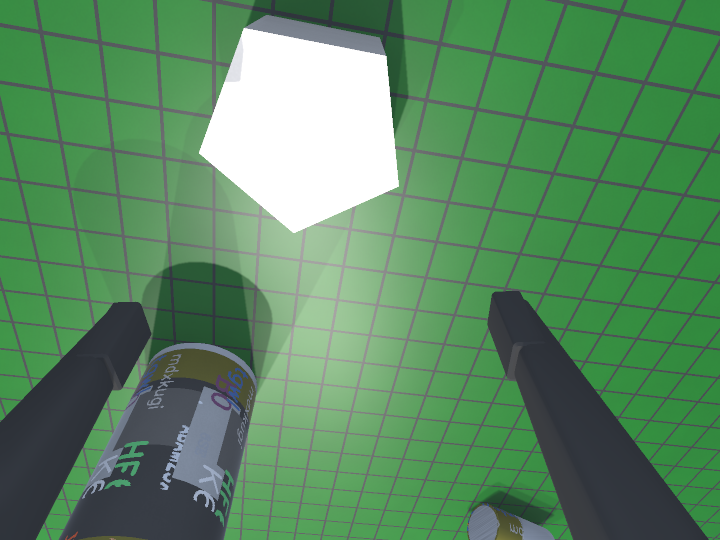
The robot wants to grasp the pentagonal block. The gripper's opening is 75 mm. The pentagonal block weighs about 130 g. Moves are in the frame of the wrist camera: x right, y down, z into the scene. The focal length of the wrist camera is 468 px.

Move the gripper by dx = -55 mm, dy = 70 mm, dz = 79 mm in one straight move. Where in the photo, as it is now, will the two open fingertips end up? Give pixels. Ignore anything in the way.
(97, 476) and (290, 471)

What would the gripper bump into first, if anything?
Nothing
